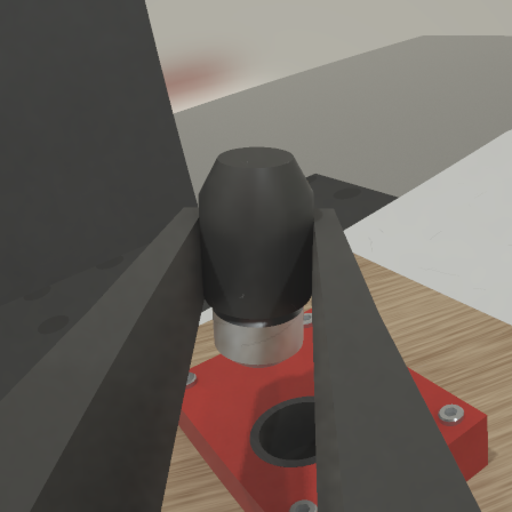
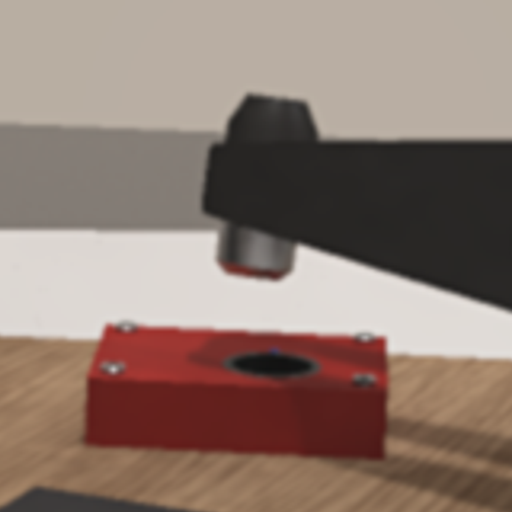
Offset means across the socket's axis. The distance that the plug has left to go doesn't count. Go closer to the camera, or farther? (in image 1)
Closer.

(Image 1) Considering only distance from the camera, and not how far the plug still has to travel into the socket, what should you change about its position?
Move it closer to the camera

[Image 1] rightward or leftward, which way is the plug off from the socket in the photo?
leftward

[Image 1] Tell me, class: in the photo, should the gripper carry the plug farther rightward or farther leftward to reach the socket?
It should carry it farther rightward.

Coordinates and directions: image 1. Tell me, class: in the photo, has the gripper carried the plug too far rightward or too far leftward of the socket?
It has carried it too far leftward.

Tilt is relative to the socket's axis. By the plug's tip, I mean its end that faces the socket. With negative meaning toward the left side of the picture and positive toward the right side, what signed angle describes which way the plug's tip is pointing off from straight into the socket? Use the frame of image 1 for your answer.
-11.9°

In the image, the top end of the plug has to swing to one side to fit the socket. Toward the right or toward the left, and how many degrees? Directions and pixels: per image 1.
Toward the left, 11.9°

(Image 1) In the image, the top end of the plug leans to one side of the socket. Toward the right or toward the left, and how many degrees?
Toward the right, 11.9°
